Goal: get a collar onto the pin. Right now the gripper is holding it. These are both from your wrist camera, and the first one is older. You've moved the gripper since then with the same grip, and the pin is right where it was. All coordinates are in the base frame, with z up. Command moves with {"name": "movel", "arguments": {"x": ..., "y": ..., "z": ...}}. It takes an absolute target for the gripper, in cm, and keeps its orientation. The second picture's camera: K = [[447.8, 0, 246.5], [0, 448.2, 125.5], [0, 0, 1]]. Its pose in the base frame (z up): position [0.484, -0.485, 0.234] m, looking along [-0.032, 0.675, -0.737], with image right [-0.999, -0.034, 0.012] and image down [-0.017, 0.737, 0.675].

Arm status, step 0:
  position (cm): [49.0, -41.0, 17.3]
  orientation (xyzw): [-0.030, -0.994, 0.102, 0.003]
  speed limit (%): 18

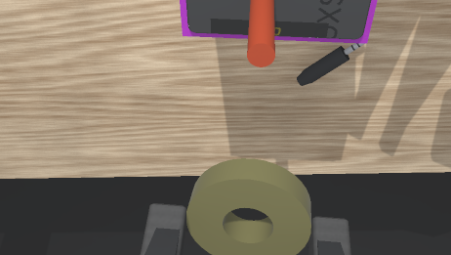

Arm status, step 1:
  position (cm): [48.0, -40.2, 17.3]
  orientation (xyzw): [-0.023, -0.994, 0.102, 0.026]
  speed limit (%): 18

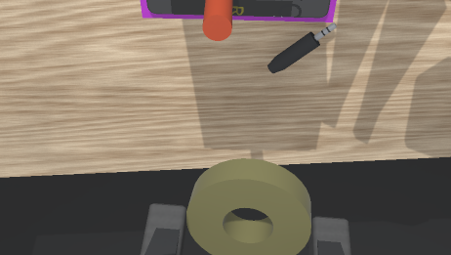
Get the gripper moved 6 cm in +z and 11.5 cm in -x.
{"name": "movel", "arguments": {"x": 36.5, "y": -40.2, "z": 23.3}}
